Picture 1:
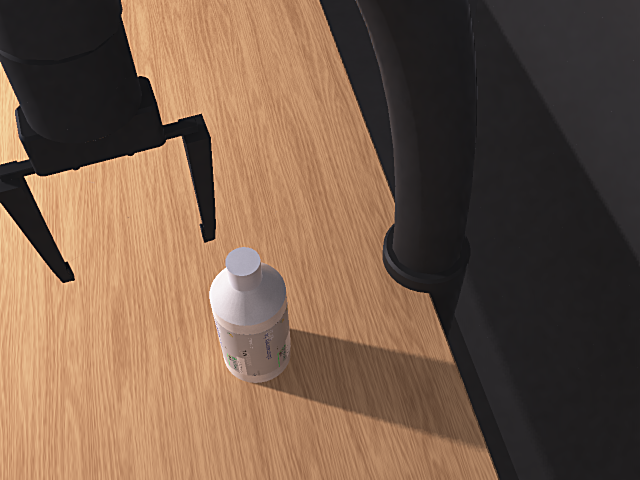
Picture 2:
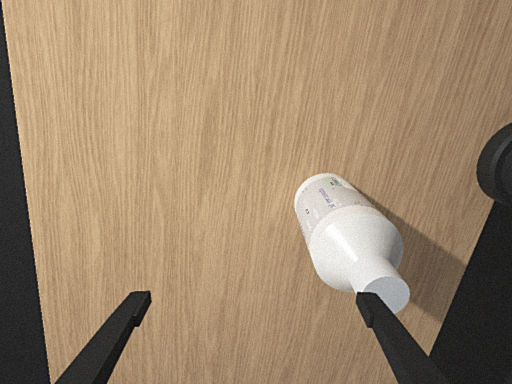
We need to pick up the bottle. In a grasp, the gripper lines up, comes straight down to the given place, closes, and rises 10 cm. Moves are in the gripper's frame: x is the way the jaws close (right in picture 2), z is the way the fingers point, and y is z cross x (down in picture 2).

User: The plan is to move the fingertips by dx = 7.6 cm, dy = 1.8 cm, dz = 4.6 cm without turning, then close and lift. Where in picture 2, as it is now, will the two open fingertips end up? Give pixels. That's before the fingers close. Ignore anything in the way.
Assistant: (292, 272) and (443, 273)

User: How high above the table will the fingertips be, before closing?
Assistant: 12.7 cm

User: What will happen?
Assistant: It's held firmly, and lifts cleanly.

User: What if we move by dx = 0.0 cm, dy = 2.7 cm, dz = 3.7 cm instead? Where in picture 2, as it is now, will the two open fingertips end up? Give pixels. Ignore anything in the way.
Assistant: (175, 292) and (331, 292)

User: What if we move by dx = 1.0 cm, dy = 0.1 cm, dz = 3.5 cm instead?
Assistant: (187, 258) and (353, 259)
